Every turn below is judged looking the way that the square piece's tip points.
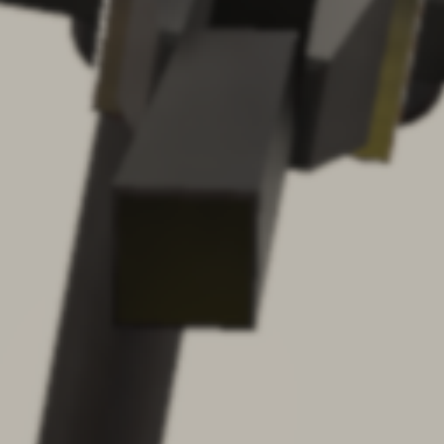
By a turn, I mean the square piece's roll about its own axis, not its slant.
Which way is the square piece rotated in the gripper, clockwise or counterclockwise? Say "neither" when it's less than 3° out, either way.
Clockwise
